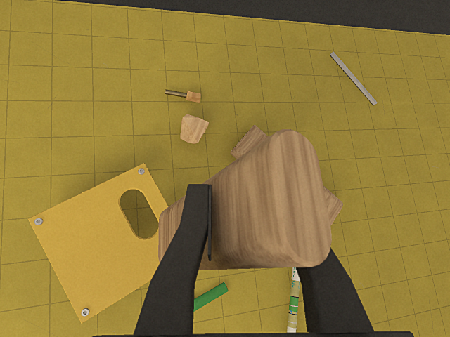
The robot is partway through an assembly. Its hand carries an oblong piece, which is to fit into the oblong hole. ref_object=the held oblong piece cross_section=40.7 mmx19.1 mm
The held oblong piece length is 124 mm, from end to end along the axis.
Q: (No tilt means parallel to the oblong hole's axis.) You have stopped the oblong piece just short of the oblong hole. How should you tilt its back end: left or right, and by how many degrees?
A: Left, 13°
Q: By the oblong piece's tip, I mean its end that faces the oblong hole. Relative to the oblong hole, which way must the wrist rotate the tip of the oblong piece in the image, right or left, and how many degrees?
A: Right, 13 degrees
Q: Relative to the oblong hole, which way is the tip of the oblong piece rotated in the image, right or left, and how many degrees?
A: Left, 13 degrees
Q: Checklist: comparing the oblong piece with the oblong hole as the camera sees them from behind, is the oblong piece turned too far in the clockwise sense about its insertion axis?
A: Yes
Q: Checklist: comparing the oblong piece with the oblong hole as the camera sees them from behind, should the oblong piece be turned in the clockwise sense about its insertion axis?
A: No
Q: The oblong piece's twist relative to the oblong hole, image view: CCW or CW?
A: CW
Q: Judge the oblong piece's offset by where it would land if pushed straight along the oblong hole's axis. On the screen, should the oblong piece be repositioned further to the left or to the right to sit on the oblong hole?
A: It should be repositioned further to the left.
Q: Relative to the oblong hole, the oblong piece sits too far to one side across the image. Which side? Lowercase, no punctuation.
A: right
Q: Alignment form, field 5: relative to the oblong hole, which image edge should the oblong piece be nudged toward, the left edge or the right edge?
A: Left edge
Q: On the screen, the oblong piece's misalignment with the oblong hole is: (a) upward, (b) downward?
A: (b) downward
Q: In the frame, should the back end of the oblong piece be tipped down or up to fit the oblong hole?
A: down
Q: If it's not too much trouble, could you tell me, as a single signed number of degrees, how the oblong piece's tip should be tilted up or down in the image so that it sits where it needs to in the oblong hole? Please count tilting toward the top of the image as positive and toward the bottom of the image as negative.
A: +7°
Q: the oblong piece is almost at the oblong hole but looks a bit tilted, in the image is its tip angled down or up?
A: its tip is angled down.
